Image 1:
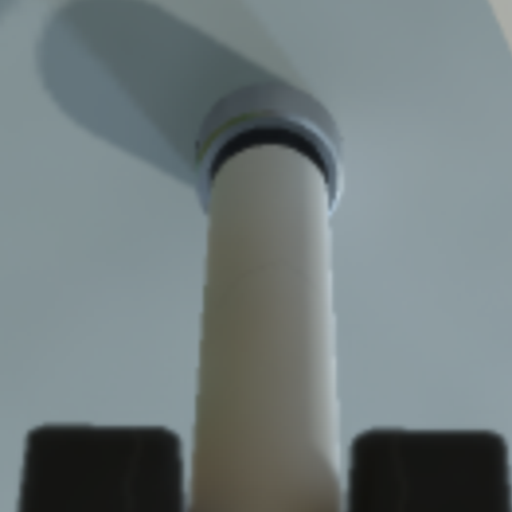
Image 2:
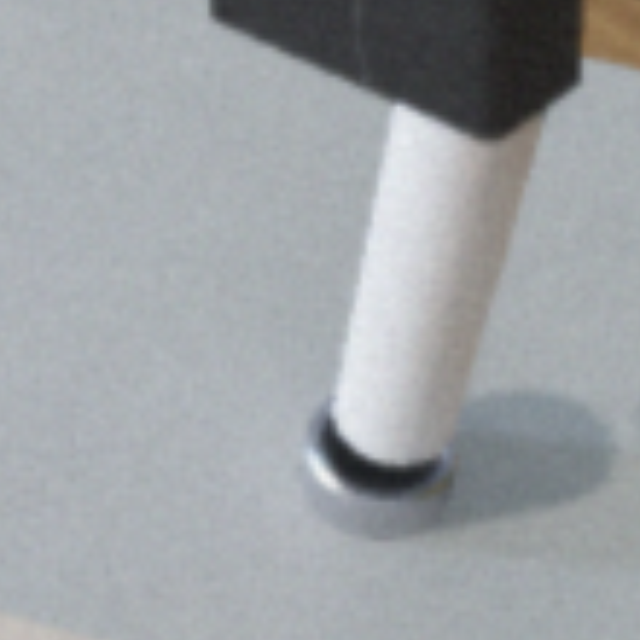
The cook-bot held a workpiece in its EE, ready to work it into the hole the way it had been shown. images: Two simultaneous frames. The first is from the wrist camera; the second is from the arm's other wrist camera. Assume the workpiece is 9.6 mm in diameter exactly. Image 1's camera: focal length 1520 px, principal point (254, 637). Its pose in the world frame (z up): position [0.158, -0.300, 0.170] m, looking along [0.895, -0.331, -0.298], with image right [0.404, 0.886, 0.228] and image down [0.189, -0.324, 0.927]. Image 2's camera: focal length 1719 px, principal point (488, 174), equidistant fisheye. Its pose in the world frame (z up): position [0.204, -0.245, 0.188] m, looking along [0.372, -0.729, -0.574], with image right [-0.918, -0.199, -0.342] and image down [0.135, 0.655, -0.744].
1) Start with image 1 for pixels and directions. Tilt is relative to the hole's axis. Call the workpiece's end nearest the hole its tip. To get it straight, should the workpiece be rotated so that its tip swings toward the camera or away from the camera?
Toward the camera
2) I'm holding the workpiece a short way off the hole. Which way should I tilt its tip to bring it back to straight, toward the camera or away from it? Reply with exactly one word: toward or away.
toward
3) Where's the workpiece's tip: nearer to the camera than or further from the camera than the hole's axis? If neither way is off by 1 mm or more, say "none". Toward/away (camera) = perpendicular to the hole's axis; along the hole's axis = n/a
none
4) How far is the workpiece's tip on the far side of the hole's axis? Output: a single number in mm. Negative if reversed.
-0.7
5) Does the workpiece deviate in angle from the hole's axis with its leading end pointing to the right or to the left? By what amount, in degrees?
0 degrees
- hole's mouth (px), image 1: (268, 182)
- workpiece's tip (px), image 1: (269, 200)
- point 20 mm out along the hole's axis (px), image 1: (266, 319)
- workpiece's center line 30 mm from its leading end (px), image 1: (266, 415)
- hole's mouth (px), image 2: (383, 440)
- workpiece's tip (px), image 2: (395, 414)
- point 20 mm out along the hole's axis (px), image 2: (415, 270)
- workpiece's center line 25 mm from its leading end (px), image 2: (450, 191)
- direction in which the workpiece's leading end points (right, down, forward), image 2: [-0.19, 0.70, 0.69]
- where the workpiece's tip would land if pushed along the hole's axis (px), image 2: (389, 446)
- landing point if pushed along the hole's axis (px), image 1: (269, 174)
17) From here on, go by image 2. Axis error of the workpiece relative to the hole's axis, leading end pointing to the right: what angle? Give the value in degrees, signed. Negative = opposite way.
-2
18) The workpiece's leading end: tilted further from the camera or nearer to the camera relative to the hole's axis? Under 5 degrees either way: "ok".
ok
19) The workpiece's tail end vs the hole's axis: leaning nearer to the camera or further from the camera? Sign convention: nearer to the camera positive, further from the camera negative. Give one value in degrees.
1
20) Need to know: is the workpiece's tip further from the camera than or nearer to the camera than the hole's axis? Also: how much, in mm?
nearer, 0.5 mm
